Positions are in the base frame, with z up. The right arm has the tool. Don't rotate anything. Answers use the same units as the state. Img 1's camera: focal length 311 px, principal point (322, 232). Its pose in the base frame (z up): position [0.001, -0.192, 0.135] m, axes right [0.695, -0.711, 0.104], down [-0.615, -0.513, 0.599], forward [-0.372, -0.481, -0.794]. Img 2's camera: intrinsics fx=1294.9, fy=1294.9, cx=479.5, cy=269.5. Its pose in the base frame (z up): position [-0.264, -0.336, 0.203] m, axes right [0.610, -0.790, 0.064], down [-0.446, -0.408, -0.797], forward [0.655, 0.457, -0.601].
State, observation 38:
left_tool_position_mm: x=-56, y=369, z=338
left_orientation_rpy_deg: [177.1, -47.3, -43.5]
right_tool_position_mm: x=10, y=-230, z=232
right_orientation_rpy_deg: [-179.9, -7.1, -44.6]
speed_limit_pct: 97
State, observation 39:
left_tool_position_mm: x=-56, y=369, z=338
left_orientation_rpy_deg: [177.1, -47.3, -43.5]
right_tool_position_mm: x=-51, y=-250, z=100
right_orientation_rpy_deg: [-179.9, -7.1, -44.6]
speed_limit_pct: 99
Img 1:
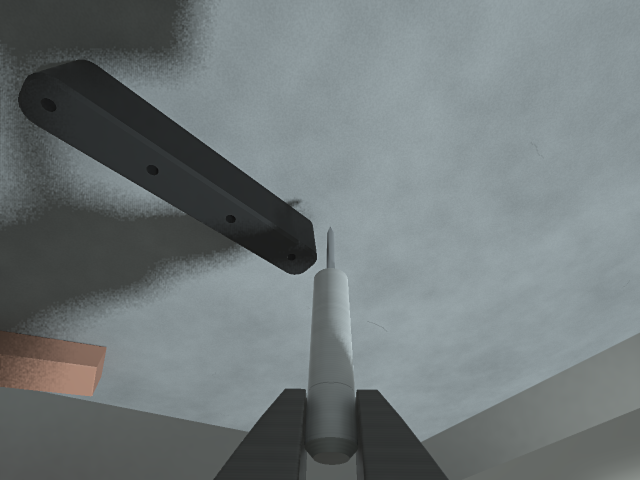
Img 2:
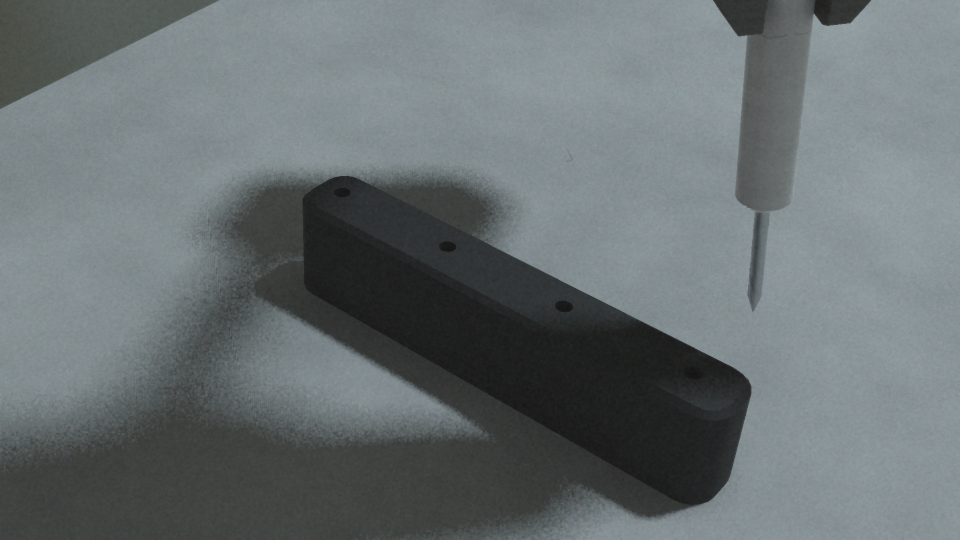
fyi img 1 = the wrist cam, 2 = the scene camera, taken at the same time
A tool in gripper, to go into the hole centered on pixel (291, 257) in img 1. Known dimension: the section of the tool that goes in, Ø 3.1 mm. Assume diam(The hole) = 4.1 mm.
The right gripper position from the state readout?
x=-51, y=-250, z=100
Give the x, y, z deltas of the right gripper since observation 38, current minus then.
x=-61, y=-20, z=-132
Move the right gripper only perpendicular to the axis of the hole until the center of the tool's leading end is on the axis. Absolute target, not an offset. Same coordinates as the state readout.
x=-76, y=-249, z=100
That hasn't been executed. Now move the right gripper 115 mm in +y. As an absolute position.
x=-51, y=-135, z=100
